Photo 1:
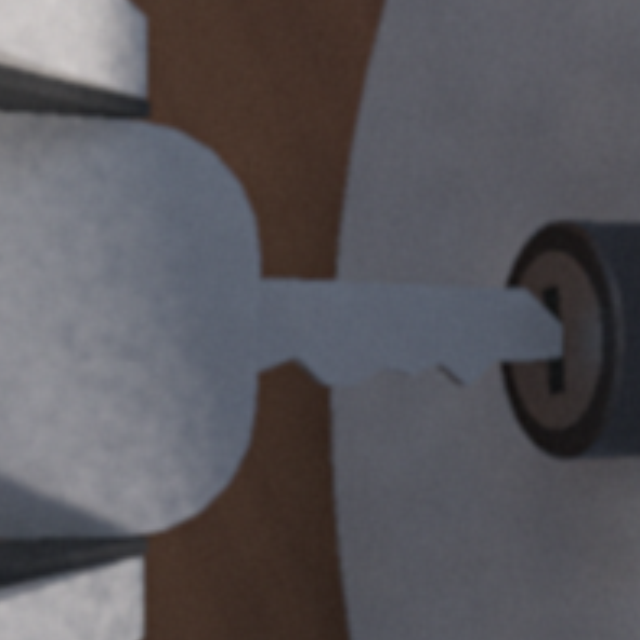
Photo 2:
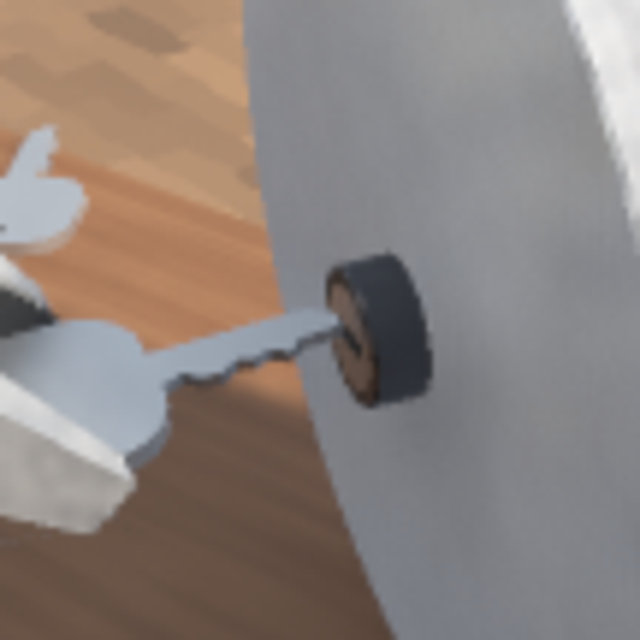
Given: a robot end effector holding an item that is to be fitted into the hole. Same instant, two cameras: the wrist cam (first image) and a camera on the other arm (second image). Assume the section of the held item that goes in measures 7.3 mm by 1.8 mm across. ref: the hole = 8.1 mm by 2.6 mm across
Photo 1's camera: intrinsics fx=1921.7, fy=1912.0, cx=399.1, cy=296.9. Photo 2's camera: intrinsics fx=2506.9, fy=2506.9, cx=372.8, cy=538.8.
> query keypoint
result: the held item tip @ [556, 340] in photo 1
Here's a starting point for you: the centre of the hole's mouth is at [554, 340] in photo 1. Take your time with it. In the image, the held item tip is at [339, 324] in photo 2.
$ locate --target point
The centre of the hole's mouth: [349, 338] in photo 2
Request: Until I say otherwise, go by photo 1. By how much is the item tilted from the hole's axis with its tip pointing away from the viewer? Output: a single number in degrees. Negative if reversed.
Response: -5

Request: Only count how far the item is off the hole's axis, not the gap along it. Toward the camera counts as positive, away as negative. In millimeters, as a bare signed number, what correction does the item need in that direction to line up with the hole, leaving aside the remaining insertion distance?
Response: -2

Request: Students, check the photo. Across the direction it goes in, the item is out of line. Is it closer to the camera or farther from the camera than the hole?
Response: Closer

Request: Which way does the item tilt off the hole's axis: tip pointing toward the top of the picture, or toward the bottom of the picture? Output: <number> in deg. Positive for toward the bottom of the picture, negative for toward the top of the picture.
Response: +2

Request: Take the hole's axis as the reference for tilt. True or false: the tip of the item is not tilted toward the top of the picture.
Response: True
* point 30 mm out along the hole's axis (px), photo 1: [172, 344]
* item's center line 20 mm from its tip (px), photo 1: [296, 333]
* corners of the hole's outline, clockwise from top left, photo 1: [541, 289], [559, 284], [567, 392], [549, 395]
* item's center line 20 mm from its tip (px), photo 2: [181, 370]
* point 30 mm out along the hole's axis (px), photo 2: [112, 395]
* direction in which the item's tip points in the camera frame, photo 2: [0.94, -0.29, 0.18]
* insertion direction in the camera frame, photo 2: [0.93, -0.25, 0.27]
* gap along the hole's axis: 1 mm
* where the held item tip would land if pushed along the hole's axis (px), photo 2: [349, 321]
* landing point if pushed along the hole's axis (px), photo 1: [571, 340]

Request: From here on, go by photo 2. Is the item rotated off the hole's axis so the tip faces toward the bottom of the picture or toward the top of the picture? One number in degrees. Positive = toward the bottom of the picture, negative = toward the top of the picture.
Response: -3
